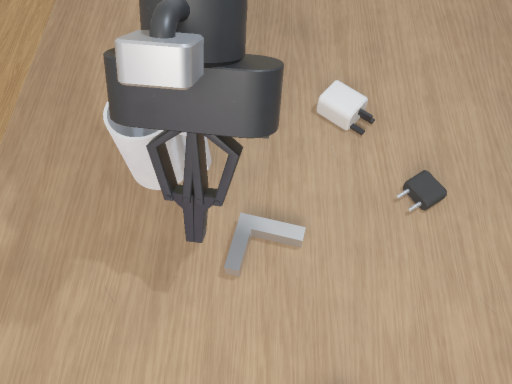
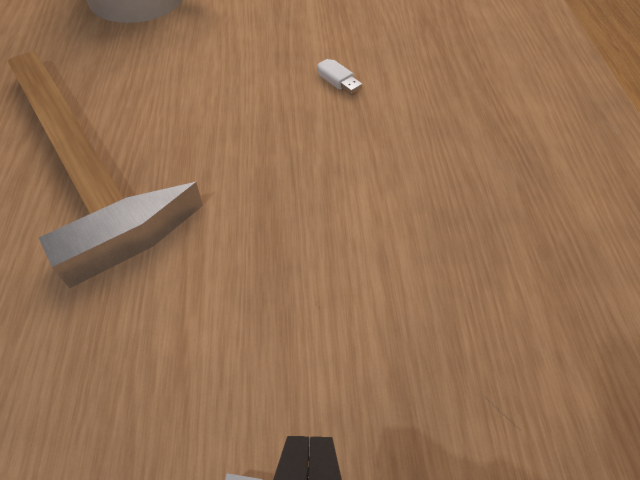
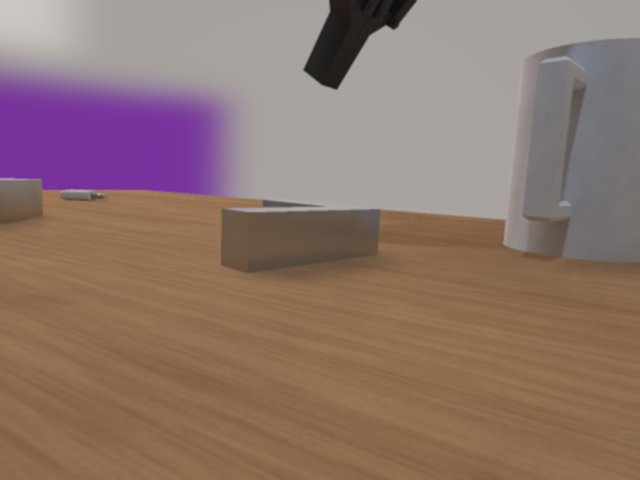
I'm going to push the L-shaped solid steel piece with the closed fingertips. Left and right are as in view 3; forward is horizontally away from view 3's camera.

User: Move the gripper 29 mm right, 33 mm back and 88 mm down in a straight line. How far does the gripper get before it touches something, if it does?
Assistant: About 69 mm
